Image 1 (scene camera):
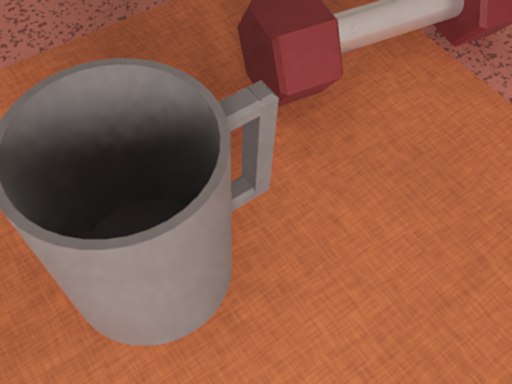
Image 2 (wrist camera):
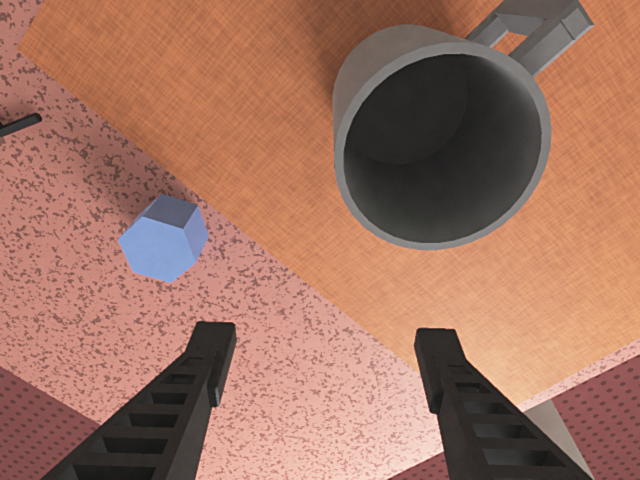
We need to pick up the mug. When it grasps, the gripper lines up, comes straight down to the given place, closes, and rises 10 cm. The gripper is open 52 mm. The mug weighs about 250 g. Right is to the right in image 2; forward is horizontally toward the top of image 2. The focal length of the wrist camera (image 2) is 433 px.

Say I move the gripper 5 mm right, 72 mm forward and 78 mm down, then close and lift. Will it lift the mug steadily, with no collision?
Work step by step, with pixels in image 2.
Open fingertips: [270, 39] and [412, 43]
Their height above the table: 87 mm
Way in: a finger hits the mug at [451, 54].
Answer: No.

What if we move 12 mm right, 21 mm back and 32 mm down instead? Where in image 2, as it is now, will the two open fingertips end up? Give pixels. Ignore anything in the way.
[288, 316] and [425, 320]
